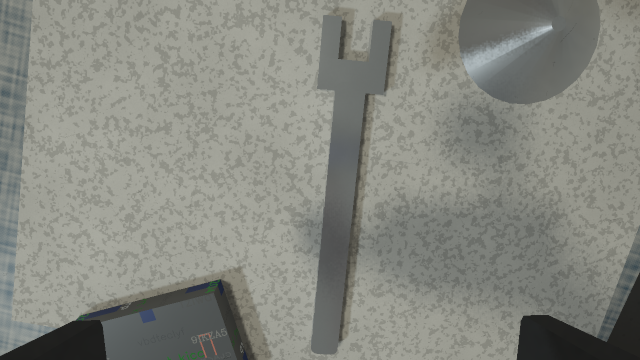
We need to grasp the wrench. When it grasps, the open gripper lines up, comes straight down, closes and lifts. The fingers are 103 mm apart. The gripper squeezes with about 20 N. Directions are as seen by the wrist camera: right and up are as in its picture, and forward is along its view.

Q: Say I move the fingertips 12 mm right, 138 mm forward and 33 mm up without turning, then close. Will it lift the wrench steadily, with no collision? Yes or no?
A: Yes

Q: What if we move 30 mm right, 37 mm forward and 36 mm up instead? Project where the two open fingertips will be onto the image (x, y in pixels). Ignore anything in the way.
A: (250, 197) and (554, 195)
